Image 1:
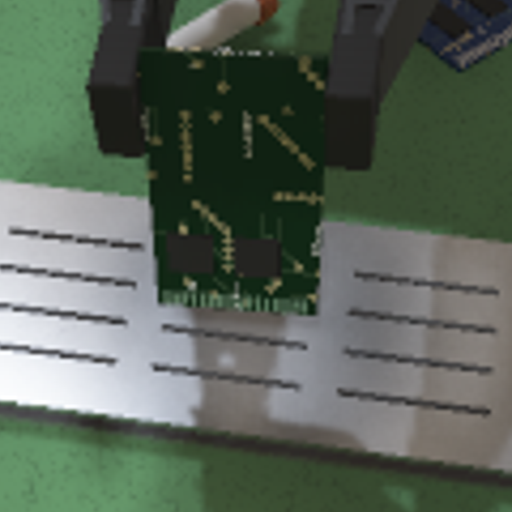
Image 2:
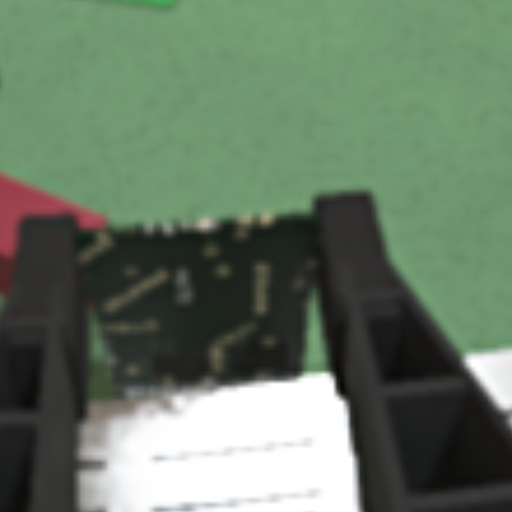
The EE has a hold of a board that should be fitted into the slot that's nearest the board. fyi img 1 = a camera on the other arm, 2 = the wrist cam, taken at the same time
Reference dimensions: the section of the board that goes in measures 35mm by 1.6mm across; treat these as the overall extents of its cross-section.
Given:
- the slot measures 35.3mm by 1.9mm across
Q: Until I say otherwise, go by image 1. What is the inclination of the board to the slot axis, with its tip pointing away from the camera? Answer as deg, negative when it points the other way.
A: -10

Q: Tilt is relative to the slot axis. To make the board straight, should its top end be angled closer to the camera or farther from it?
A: It should be angled closer to the camera.

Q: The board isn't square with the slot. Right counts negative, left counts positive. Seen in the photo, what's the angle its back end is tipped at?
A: 3°
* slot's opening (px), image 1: [225, 376]
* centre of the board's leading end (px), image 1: [237, 308]
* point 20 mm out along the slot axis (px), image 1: [227, 320]
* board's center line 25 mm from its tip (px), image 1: [235, 209]
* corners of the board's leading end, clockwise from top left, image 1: [159, 300], [318, 312], [317, 316], [158, 304]
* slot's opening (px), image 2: [233, 450]
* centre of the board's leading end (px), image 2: [209, 388]
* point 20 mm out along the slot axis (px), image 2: [223, 399]
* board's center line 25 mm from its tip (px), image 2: [204, 329]
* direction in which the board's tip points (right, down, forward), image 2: [0.05, 0.63, 0.78]
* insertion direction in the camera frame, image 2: [0.13, 0.75, 0.65]
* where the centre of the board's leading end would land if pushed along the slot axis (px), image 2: [222, 452]
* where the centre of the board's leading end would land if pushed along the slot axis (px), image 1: [234, 377]

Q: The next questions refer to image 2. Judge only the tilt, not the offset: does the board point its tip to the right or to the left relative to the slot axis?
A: left
